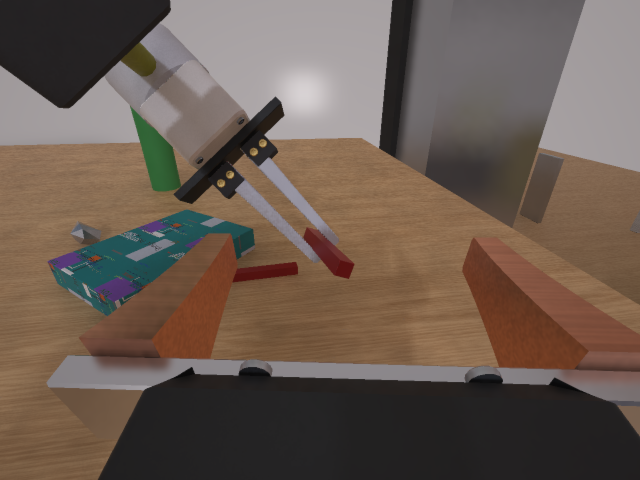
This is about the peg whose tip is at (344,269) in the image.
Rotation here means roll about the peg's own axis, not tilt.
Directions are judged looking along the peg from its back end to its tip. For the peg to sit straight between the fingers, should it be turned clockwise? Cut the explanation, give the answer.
no
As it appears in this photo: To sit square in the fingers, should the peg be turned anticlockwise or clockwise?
clockwise
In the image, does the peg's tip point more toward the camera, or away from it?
toward
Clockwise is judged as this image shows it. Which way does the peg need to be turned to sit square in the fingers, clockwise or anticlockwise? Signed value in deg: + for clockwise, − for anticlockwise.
28.2
